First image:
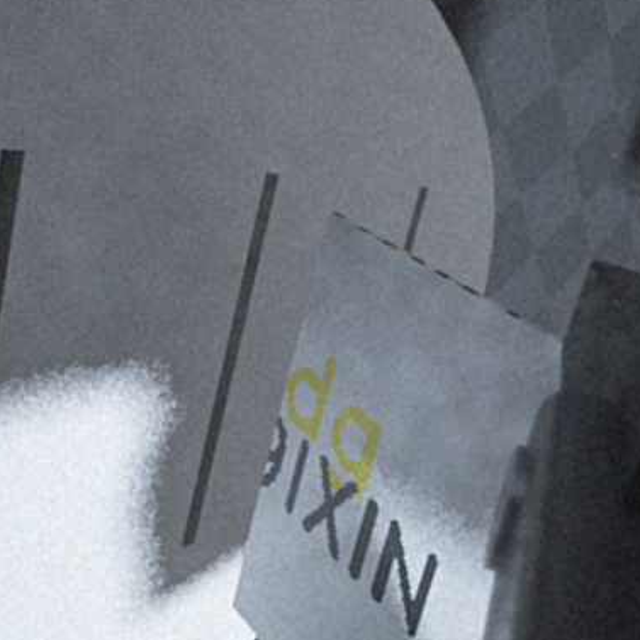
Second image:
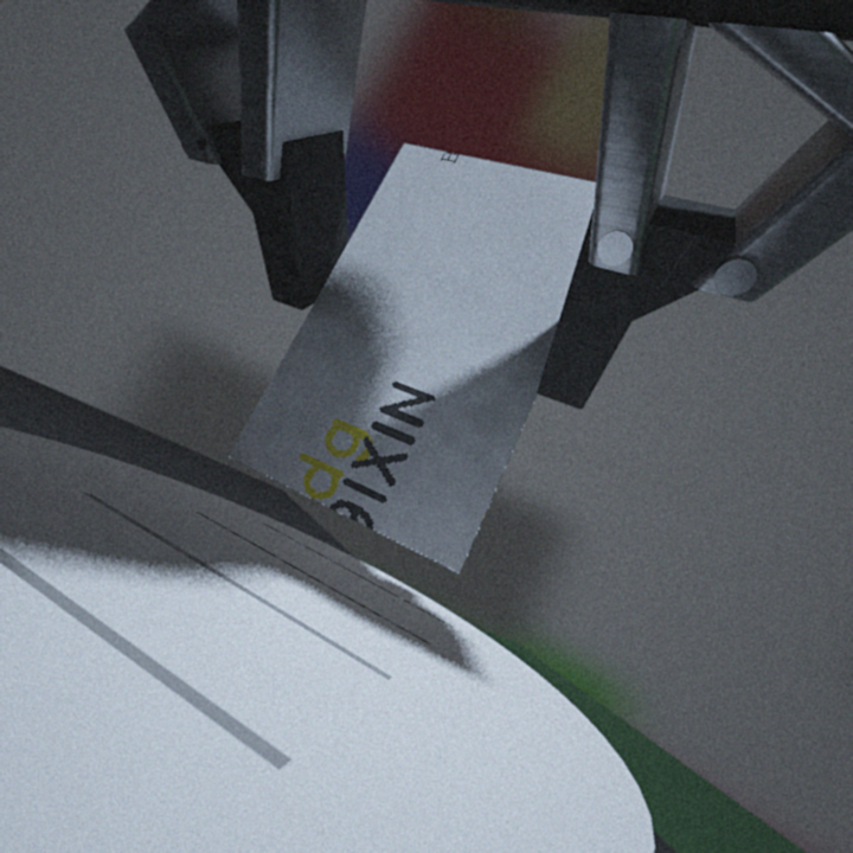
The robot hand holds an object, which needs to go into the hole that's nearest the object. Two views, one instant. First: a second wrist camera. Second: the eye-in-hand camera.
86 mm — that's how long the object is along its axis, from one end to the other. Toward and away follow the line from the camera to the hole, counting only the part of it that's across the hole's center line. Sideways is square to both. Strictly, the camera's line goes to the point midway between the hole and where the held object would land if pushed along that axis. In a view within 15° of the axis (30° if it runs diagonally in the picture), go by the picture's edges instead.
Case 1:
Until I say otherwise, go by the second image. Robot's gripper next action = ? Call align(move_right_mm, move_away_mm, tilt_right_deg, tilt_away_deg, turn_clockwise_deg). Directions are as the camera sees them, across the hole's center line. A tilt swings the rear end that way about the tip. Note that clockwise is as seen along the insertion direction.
align(0.1, 0.2, 0, 0, 0)
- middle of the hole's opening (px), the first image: (227, 370)
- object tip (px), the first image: (279, 419)
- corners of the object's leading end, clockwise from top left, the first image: (325, 222), (332, 223), (239, 592), (232, 595)
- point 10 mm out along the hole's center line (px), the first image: (269, 408)
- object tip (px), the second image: (333, 510)
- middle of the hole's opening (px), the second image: (303, 572)
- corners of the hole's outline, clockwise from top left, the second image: (196, 512), (201, 513), (429, 642), (427, 644)
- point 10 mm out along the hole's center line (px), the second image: (327, 523)
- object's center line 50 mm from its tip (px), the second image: (441, 296)
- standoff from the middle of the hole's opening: 13 mm
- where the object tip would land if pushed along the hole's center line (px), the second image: (302, 572)
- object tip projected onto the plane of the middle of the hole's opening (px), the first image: (226, 371)
